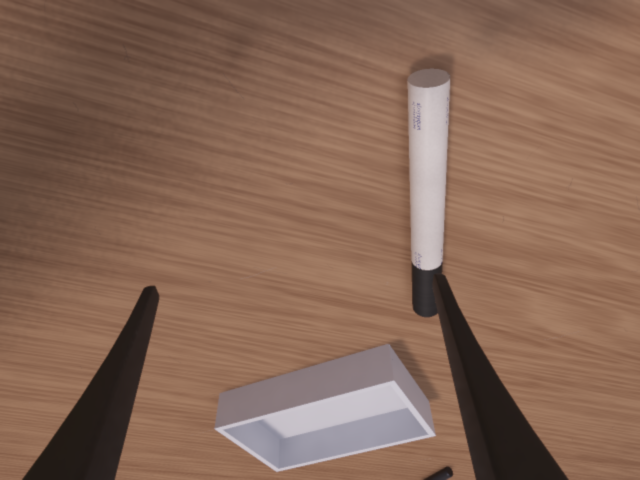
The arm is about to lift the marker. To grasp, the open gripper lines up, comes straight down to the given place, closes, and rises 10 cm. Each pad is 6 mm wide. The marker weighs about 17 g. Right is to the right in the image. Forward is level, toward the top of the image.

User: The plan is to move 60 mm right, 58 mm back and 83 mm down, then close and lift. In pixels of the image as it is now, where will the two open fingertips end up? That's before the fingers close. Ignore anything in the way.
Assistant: (339, 239) and (501, 232)

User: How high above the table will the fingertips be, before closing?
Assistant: 6 mm

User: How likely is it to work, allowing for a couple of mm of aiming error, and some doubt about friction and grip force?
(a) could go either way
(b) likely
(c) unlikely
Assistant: b

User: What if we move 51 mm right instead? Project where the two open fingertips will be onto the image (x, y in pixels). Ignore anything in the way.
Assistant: (328, 289) and (603, 277)

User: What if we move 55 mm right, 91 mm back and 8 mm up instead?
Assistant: (336, 445) and (533, 438)

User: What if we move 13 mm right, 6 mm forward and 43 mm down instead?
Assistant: (217, 186) and (448, 176)

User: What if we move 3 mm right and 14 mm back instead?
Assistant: (178, 320) and (436, 309)

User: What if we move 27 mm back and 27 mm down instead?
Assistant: (190, 282) and (407, 273)

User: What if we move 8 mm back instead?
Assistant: (163, 308) and (428, 297)

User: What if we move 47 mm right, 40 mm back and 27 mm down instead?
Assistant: (314, 304) and (521, 295)
